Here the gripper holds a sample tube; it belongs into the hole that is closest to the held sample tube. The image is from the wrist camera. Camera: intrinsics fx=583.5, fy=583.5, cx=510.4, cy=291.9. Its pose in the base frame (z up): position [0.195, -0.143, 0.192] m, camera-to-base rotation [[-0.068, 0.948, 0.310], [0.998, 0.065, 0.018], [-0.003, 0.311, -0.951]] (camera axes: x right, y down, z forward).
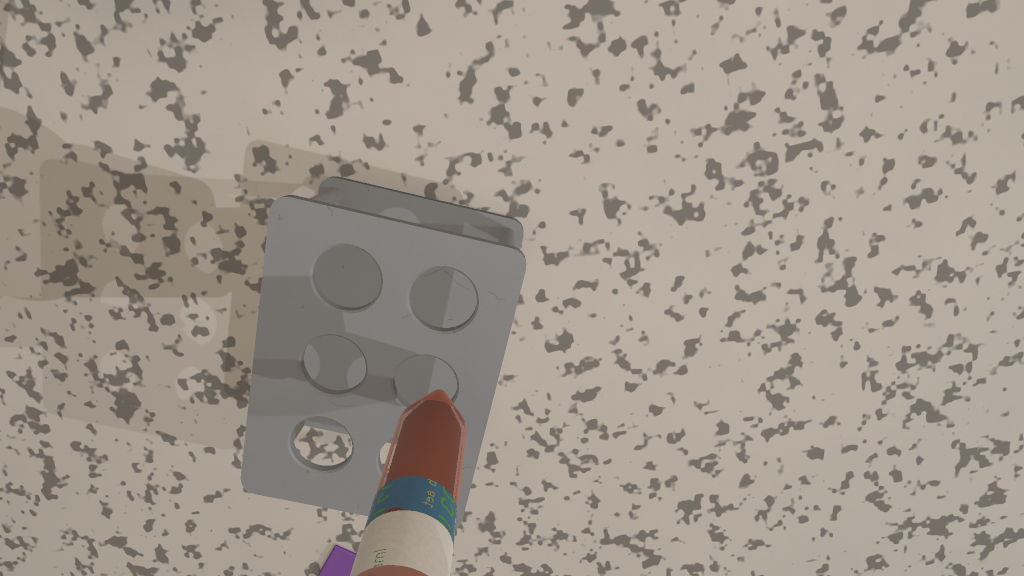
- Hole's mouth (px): x=424, y=385
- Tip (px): x=439, y=396
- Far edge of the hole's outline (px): x=417, y=413
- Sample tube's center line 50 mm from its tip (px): x=410, y=531
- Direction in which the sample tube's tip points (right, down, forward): [0.00, -0.37, 0.93]
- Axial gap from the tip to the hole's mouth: 4 mm
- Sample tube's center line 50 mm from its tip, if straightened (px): x=408, y=518
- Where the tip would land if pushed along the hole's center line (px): x=440, y=389
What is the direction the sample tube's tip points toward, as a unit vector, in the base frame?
[-0.06, -0.01, -1.00]
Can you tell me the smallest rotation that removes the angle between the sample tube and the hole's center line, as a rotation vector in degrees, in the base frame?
[0, -4, 0]
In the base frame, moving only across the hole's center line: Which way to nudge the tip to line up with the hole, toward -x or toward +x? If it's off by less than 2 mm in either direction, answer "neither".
neither
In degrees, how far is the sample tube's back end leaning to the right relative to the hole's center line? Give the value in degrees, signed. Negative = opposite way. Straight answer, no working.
1
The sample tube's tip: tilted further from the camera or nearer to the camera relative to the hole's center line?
Nearer
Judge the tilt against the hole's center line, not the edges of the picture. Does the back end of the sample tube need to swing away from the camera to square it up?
No
